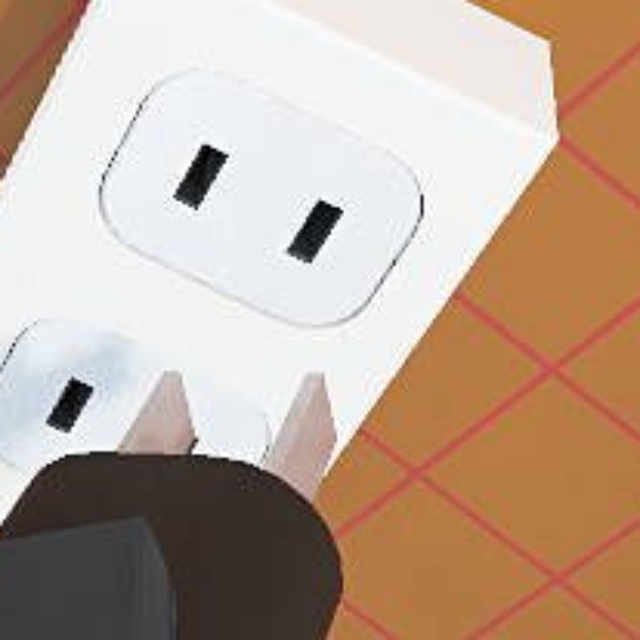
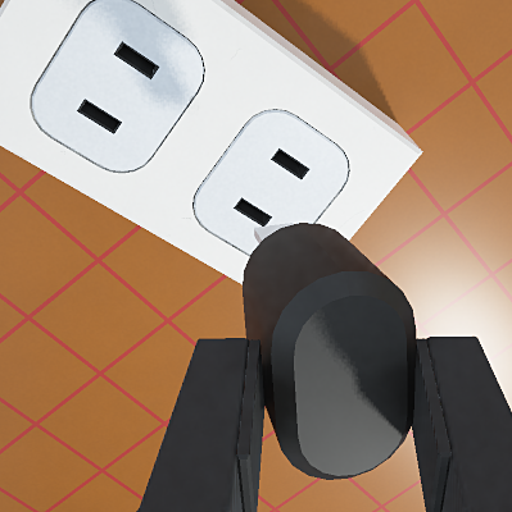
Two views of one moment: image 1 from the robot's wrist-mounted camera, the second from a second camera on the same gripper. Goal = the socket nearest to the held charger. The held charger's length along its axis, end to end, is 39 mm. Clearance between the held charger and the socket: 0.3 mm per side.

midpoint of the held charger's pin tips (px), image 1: (251, 402)
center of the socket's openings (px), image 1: (257, 204)
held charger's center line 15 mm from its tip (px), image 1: (191, 518)
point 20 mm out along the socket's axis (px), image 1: (229, 336)
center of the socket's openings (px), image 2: (271, 188)
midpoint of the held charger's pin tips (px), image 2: (275, 265)
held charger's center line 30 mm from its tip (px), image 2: (328, 350)
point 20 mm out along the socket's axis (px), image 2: (280, 232)
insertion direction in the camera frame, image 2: [-0.13, -0.40, 0.91]
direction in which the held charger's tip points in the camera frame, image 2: [-0.26, -0.25, 0.93]
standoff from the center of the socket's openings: 26.9 mm
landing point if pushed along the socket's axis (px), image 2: (264, 200)
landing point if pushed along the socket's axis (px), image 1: (285, 213)
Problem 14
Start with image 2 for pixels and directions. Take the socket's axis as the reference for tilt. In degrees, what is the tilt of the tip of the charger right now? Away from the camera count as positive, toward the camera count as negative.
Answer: +7.5°
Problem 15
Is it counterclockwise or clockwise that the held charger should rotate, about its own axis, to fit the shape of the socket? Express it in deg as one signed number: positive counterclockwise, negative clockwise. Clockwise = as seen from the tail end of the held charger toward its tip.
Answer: -38.6
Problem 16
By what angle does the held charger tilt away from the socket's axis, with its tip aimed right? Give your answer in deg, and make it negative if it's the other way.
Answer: -9.0
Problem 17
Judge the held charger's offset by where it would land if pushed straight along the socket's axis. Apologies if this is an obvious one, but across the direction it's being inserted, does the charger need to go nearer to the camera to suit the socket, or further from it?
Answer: nearer
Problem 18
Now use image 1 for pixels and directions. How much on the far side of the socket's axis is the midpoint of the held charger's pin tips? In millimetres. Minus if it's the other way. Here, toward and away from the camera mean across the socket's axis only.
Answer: +0.4
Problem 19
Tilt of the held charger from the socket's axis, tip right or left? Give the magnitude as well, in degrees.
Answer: right, 10.9°
